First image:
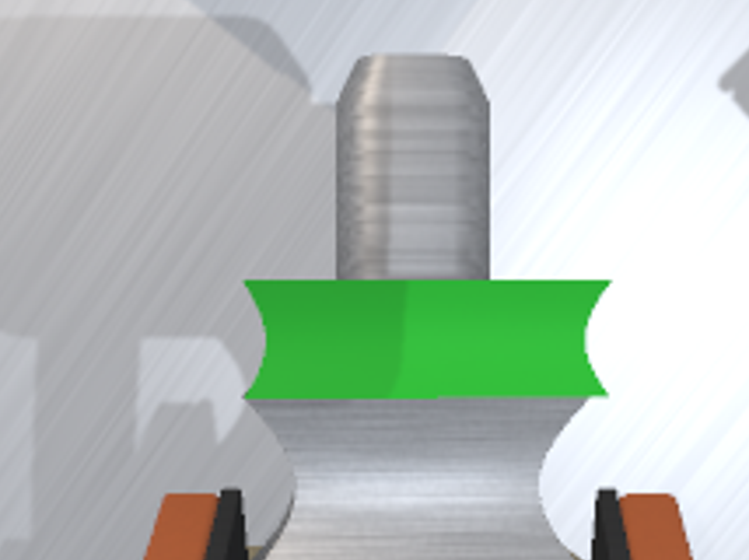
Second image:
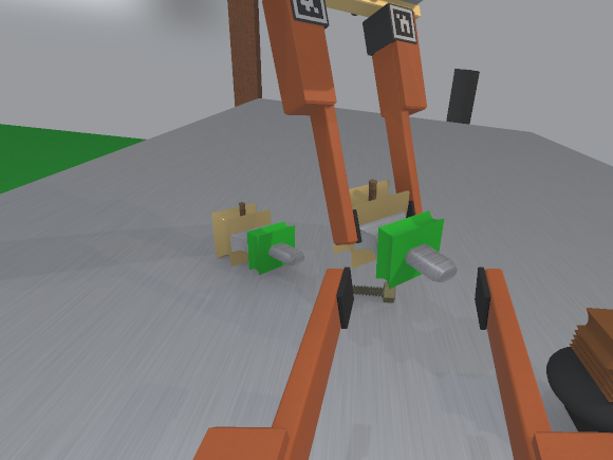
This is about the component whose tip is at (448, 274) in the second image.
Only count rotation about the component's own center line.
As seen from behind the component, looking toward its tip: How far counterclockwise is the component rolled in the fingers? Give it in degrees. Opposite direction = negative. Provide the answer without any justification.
-7
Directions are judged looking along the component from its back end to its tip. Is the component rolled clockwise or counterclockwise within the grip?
Clockwise
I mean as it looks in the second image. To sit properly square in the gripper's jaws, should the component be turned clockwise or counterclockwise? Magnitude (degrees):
Clockwise, 7°
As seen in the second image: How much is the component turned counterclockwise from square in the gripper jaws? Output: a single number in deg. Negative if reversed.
7
